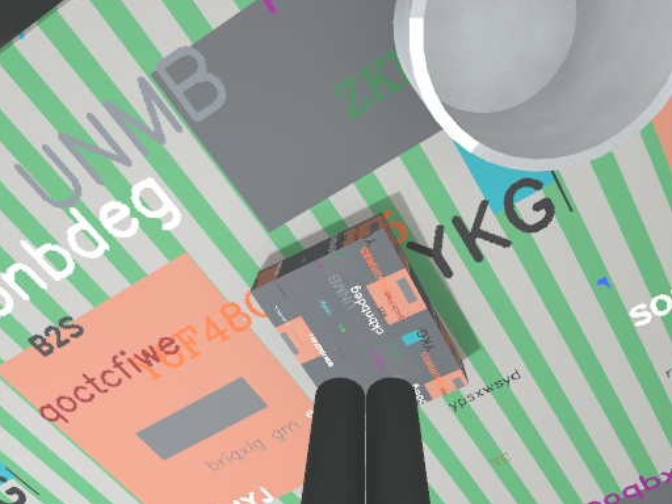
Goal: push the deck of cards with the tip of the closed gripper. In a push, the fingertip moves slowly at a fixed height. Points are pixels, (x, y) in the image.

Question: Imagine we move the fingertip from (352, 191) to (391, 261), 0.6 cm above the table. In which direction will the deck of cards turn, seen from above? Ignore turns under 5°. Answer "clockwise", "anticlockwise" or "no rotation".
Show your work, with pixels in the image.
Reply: In the image, it goes mostly down.
The center of mass is at (364, 328).
The push's line passes right of the center of mass.
Pushing down, right of the center of mass, turns it clockwise.
Answer: clockwise
